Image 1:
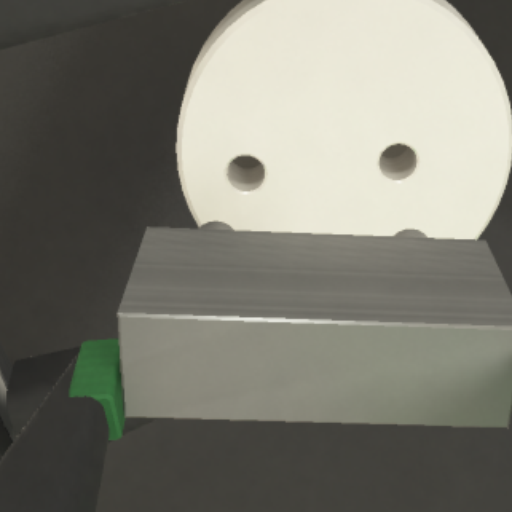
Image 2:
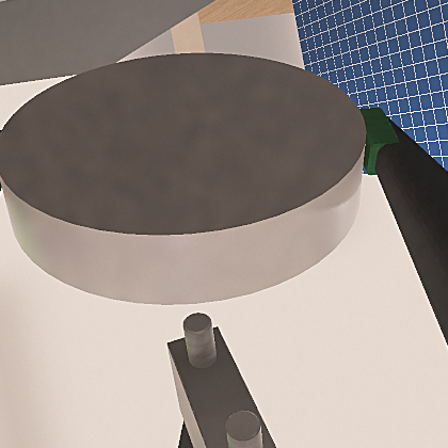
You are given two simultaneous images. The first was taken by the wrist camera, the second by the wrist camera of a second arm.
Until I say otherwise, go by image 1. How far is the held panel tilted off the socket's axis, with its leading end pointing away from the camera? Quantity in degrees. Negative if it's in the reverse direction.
3.6

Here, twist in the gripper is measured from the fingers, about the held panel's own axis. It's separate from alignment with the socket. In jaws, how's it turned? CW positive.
+6.8°

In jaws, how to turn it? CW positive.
-6.8°

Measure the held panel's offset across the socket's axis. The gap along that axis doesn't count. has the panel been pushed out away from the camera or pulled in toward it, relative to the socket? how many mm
pulled in toward the camera, 6.0 mm

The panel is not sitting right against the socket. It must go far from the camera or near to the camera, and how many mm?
Far from the camera, by 6.0 mm.

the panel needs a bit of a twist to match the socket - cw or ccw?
ccw

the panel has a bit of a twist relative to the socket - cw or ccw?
cw

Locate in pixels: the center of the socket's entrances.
x=322, y=168

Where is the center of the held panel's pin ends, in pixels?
x=313, y=245

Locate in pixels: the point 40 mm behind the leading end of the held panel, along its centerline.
x=319, y=343

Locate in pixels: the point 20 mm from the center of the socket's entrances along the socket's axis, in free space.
x=325, y=202

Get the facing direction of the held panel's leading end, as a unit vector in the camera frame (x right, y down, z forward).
[-0.03, -0.50, 0.86]

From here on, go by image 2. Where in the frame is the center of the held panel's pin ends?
x=217, y=368

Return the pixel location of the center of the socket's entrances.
x=181, y=202

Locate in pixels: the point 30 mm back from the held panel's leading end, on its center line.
x=227, y=437

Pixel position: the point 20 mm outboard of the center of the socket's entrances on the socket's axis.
x=186, y=268

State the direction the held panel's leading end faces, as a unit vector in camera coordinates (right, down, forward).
[-0.12, -0.84, -0.52]

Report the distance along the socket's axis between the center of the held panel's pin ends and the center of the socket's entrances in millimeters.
53.5 mm

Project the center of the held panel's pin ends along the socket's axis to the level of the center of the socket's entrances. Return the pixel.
x=209, y=206

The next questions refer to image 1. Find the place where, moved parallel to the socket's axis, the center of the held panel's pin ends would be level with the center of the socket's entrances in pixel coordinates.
x=305, y=146

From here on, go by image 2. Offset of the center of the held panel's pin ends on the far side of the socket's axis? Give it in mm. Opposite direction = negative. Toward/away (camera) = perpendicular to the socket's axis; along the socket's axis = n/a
-2.5

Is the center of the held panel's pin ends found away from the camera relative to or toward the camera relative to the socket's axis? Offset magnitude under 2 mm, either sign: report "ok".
toward
